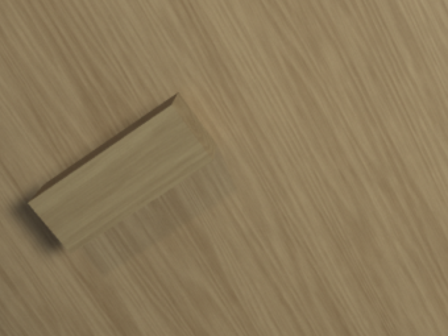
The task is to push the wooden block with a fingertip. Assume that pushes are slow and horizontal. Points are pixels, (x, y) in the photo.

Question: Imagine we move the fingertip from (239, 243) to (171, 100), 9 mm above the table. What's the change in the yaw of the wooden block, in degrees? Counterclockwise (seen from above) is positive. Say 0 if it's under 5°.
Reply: 45
